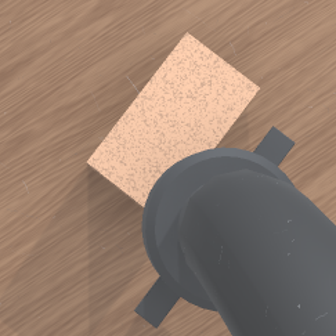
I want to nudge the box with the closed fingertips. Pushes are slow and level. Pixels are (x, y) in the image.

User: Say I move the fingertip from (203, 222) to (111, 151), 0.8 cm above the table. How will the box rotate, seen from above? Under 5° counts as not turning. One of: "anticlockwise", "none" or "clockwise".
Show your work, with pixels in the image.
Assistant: In the image, it goes mostly left.
The center of mass is at (170, 128).
The push's line passes below the center of mass.
Pushing left, below the center of mass, turns it clockwise.
Answer: clockwise
